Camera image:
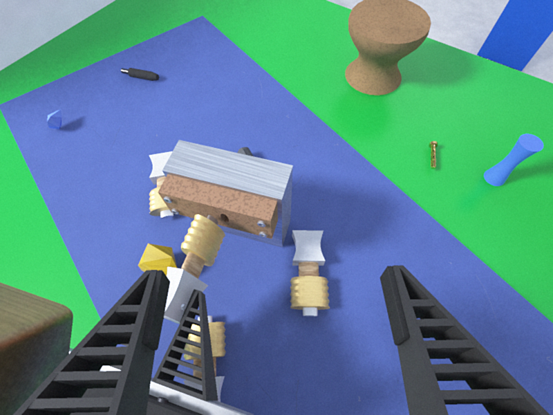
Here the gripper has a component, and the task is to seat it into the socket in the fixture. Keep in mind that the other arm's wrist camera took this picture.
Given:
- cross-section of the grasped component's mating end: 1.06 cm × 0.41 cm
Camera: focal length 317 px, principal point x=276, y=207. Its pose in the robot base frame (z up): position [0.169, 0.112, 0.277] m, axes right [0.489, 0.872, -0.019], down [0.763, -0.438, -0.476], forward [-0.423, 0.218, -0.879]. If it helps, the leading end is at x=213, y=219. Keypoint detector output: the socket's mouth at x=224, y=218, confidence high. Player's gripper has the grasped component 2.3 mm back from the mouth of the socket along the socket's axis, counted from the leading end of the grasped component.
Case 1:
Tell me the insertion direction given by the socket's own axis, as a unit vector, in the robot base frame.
[-0.70, 0.71, 0.00]
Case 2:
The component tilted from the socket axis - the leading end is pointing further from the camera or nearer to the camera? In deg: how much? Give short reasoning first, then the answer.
If it were straight, the component would be seen about 69° from end-on
It's seen about 68° from end-on
Its back end leans 69 - 68 = 1° nearer to the camera, so its leading end points further from the camera
Answer: 1° further
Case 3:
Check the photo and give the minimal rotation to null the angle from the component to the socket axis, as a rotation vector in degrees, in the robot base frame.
[1, 1, 0]
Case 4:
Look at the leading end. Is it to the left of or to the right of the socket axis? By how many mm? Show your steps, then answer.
Leading end at x=213, y=219, socket at x=224, y=218
Gap along the axis ≈ 2.3 mm
Pushed straight in, it lands at x=214, y=215
Its miss has a component of 9.9 px to the left
Scale that way ≈ 1.59 px/mm
Offset = 9.9 / 1.59 = 6.2 mm
Answer: 6.2 mm left
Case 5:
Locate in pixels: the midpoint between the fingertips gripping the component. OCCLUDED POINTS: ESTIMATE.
x=185, y=288
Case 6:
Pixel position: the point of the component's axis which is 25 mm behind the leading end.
x=198, y=254
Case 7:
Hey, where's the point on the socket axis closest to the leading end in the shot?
x=223, y=221
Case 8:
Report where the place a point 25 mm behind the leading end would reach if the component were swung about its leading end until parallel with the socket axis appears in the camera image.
x=198, y=255
